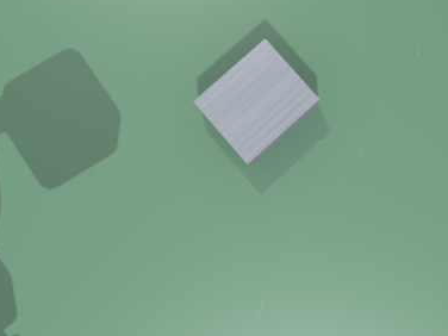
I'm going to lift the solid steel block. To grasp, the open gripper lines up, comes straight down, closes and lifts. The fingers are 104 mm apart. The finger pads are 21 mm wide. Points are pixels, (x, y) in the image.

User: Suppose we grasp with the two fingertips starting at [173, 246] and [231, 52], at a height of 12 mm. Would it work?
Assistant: No.
